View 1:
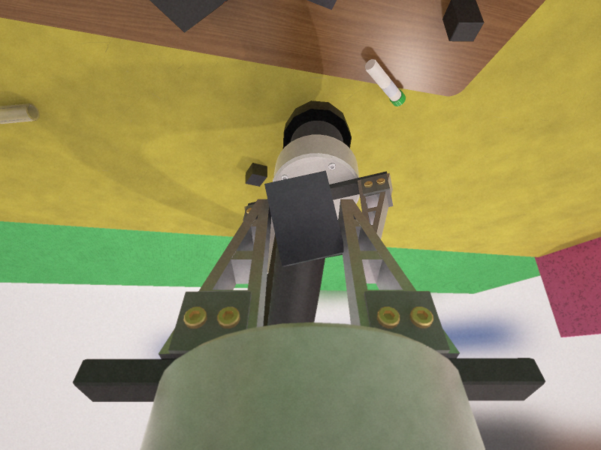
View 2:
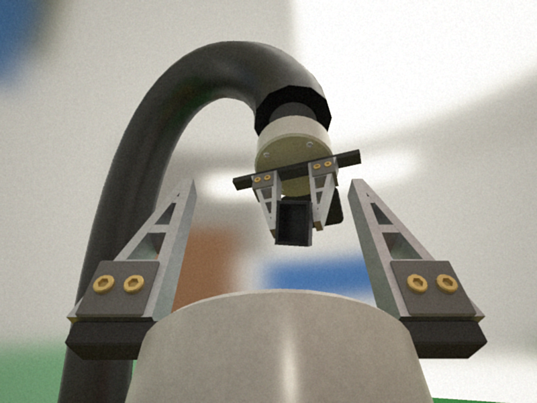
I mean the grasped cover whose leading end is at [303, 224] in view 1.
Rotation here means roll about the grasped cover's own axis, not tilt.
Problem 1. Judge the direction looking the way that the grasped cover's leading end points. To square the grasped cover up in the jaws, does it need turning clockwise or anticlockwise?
Clockwise
